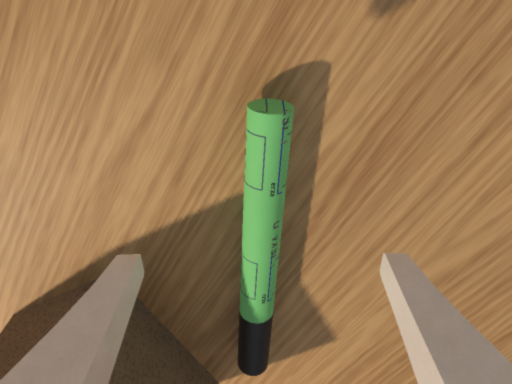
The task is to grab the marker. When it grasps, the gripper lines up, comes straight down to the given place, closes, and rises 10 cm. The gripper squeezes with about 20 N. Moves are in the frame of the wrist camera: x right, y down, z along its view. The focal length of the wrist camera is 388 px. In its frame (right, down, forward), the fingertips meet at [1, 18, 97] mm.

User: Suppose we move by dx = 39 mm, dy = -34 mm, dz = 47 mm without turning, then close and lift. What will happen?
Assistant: A finger hits the marker on the way in.

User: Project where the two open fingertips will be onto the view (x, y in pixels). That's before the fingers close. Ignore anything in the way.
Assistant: [284, 148] and [446, 147]
